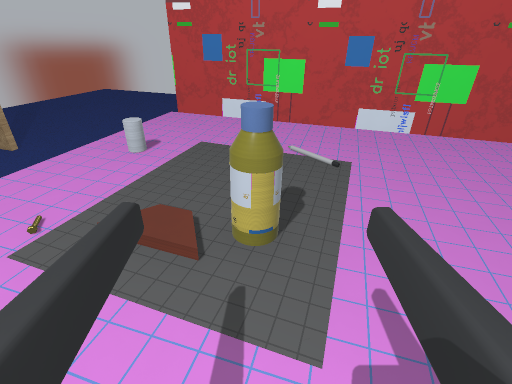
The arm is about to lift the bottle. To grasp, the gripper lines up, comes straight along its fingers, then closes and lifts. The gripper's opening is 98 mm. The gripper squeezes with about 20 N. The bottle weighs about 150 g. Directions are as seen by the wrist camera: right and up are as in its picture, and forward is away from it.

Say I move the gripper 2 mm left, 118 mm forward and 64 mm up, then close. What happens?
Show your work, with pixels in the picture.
Open fingertips: [195, 129] and [310, 131]
Their height above the table: 112 mm
Way in: clear.
The fingers overlap it by 9 mm from their tips.
They meet a corner or a slope.
That's too steep for friction to hold.
Answer: It slips out of the fingers as they lift.

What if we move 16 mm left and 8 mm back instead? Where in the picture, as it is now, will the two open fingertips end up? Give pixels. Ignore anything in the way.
[93, 218] and [336, 222]

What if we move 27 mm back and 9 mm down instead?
[109, 250] and [401, 256]

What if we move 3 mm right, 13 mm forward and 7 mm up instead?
[159, 198] and [364, 202]
